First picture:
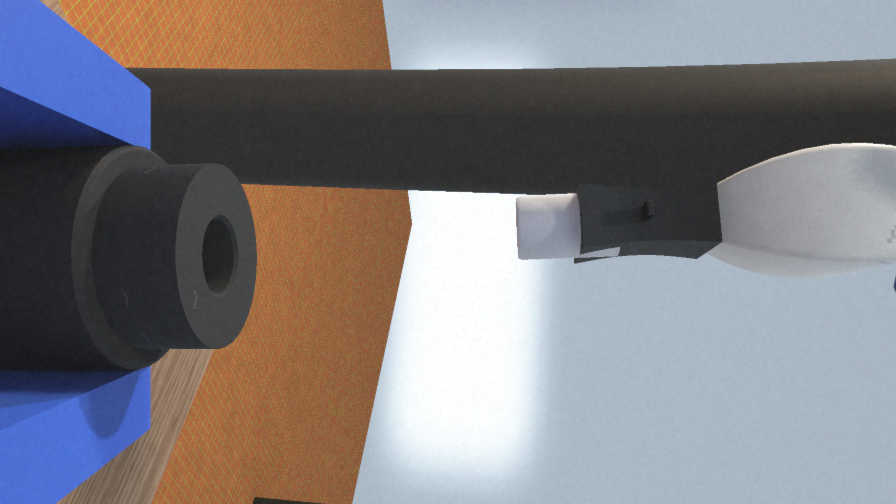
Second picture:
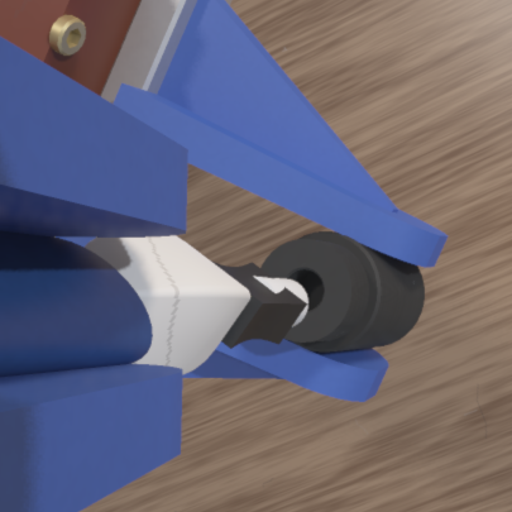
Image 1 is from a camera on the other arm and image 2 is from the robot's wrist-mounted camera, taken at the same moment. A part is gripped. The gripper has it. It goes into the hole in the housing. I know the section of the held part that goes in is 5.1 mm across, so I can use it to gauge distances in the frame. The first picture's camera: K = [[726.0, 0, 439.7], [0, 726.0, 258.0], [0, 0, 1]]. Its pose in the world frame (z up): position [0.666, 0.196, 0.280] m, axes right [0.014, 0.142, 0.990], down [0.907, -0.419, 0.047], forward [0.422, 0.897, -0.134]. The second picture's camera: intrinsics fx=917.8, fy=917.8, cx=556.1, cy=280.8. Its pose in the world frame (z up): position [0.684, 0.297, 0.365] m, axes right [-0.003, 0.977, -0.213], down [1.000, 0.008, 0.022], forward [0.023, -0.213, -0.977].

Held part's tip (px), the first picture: (517, 228)
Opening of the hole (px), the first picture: (221, 256)
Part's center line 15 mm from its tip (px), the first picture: (710, 219)
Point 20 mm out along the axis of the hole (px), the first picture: (499, 252)
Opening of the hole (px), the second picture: (302, 290)
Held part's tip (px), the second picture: (285, 303)
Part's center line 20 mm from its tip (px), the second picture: (183, 301)
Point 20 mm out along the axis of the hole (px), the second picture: (216, 286)
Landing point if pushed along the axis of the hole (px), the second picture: (365, 304)
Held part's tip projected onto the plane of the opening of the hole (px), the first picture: (265, 232)
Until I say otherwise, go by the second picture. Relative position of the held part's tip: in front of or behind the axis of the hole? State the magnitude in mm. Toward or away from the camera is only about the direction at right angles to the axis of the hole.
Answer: 8.6 mm in front
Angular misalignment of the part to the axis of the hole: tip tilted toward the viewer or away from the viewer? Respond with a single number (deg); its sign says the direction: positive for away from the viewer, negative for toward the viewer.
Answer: 4
